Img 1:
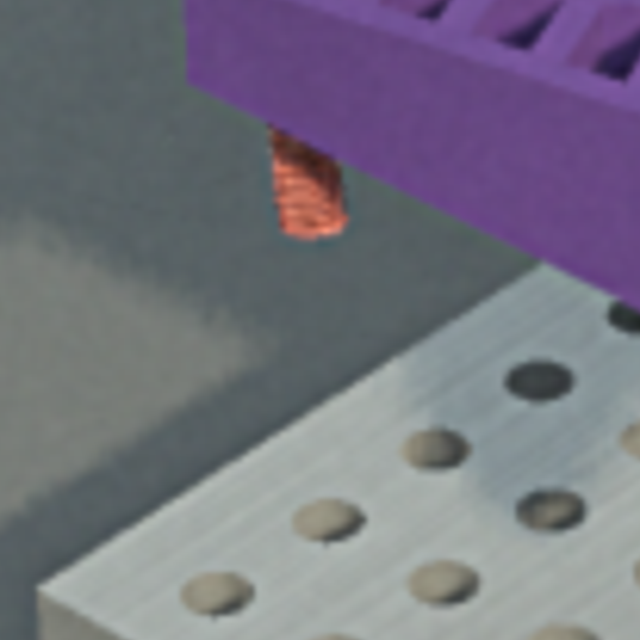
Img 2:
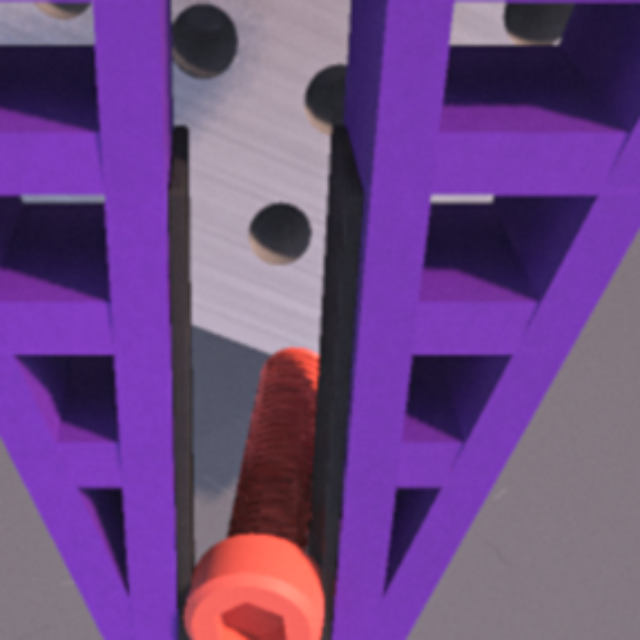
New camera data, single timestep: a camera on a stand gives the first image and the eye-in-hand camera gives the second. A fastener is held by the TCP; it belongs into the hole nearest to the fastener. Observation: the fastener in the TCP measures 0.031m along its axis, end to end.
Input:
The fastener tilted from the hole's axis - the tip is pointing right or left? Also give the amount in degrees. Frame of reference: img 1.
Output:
right, 3 degrees
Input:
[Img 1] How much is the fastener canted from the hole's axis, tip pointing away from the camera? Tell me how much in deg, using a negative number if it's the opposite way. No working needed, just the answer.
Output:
-10
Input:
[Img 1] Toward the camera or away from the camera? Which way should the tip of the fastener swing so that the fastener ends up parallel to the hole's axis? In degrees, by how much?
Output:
away, 10 degrees
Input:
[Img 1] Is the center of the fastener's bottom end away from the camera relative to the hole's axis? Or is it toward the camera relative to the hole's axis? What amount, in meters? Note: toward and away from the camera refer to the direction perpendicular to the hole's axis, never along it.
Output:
0.000 m
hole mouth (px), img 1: (328, 520)
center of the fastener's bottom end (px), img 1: (313, 223)
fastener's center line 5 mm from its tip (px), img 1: (307, 170)
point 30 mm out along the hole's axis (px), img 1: (315, 242)
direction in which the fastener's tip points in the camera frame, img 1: [0.08, 0.93, 0.37]
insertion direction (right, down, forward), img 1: [0.02, 0.85, 0.53]
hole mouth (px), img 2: (280, 234)
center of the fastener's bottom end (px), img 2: (296, 376)
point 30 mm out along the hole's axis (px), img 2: (293, 364)
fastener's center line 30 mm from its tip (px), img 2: (252, 623)
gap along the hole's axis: 0.032 m
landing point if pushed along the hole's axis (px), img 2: (281, 234)
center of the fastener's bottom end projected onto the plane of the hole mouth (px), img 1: (327, 521)
